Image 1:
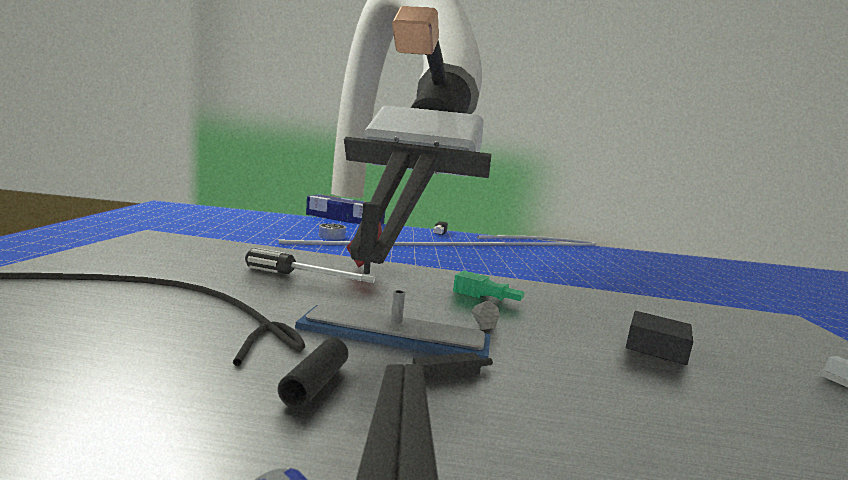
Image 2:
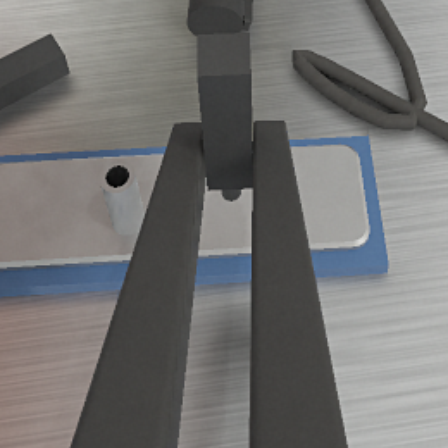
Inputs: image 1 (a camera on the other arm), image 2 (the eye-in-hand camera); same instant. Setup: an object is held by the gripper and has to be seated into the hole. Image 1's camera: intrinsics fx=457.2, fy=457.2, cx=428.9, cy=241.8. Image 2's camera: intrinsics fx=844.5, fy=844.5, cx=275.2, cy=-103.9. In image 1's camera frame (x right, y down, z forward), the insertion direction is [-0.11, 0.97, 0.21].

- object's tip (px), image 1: [366, 273]
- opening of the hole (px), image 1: [399, 292]
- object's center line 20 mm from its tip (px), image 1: [368, 242]
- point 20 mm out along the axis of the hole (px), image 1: [402, 260]
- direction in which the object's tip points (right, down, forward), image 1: [-0.10, 0.97, 0.21]
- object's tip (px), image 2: [231, 192]
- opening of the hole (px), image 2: [117, 176]
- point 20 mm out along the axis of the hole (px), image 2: [103, 123]
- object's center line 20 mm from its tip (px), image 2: [228, 137]
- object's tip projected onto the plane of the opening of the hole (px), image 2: [232, 207]
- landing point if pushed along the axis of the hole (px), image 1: [365, 282]
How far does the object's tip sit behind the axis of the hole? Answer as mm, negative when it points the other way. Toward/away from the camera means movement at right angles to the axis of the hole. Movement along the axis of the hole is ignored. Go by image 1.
+13.6
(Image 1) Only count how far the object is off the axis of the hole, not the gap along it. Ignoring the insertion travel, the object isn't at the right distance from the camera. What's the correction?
Bring it closer to the camera.
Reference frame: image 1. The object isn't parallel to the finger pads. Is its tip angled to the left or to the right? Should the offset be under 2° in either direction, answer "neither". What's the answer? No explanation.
neither
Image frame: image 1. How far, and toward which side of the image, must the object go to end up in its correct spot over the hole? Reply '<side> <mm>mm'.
right 21.4mm
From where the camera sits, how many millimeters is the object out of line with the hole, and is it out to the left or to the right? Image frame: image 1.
21.4 mm, to the left
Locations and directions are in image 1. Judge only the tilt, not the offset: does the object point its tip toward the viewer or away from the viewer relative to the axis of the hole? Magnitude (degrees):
0°
